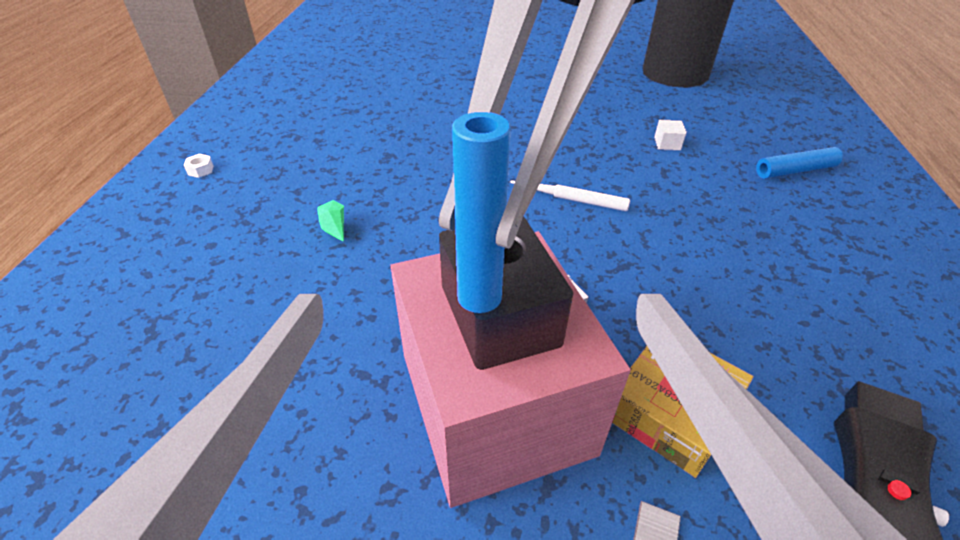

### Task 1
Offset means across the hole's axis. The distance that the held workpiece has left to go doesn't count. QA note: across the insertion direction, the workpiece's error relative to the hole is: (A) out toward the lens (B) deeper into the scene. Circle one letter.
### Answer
A

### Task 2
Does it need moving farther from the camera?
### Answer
Yes.

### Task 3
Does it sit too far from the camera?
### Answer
No.

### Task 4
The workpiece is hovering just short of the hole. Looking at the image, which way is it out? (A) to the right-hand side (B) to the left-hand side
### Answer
B

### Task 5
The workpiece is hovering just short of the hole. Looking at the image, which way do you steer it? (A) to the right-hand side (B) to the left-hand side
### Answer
A
